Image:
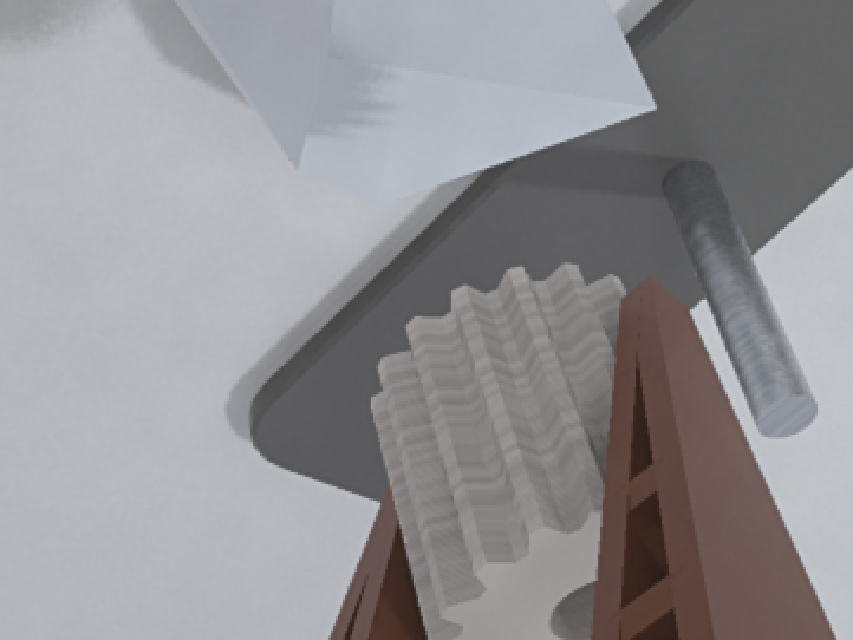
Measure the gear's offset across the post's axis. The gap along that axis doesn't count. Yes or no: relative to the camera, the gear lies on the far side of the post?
No
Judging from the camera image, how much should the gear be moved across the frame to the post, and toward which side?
20.7 mm toward the right
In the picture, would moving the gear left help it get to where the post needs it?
No
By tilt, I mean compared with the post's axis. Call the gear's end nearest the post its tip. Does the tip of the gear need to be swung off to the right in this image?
Yes.
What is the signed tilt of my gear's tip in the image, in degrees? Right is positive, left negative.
-4°
